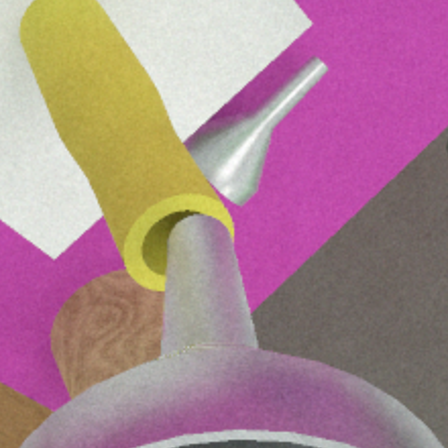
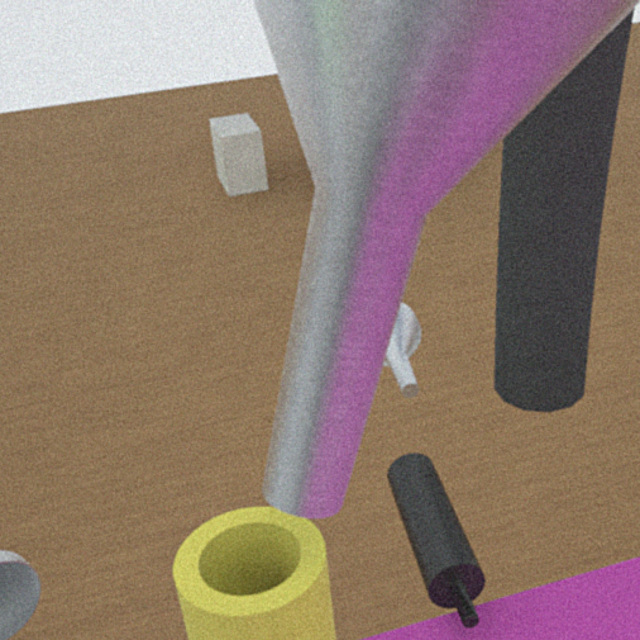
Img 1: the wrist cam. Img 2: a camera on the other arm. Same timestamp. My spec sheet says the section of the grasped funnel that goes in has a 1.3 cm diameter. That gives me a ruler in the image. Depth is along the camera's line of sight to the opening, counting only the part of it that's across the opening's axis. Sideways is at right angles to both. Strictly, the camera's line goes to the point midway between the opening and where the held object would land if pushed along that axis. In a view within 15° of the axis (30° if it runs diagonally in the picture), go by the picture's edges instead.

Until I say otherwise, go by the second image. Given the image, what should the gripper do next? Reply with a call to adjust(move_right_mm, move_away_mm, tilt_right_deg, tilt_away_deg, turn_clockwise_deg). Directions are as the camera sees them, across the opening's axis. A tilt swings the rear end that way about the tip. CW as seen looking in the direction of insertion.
adjust(-8.0, 4.6, -18, -8, 0)
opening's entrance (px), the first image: (179, 243)
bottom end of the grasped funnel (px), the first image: (200, 244)
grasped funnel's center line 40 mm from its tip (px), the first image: (213, 396)
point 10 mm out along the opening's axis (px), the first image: (198, 277)
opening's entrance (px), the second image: (249, 557)
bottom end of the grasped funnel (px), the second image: (302, 496)
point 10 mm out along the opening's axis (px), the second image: (240, 501)
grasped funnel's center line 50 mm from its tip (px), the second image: (396, 96)
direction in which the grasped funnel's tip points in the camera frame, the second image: [-0.23, 0.92, 0.33]
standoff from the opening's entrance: 13 mm
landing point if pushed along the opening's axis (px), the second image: (311, 570)
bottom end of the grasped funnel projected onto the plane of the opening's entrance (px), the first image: (175, 201)
